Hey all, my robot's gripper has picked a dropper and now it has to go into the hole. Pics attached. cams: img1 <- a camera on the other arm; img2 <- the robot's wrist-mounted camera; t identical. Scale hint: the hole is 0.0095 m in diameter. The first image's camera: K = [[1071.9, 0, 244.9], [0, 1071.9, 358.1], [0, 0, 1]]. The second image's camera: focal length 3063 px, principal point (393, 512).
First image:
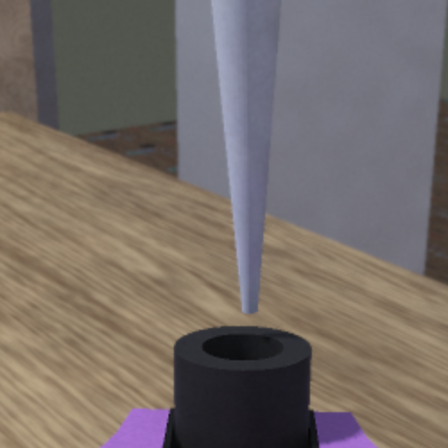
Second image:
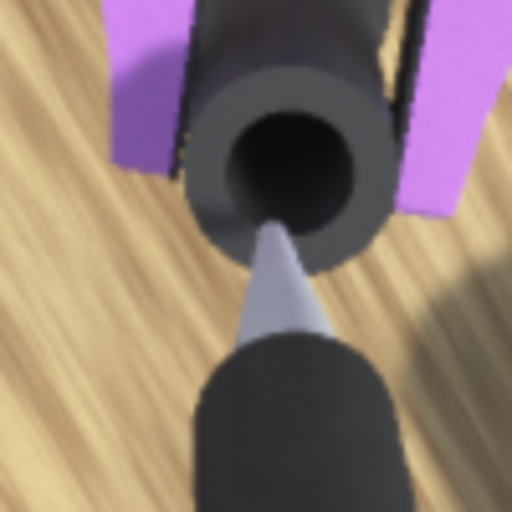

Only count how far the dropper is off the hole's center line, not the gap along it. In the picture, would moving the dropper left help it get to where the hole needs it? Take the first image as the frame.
Yes
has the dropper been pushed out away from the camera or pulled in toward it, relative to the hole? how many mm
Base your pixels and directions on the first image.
pushed out away from the camera, 4 mm
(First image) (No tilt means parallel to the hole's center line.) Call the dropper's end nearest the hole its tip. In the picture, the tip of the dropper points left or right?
right
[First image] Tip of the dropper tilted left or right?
Right
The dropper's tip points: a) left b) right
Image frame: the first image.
b
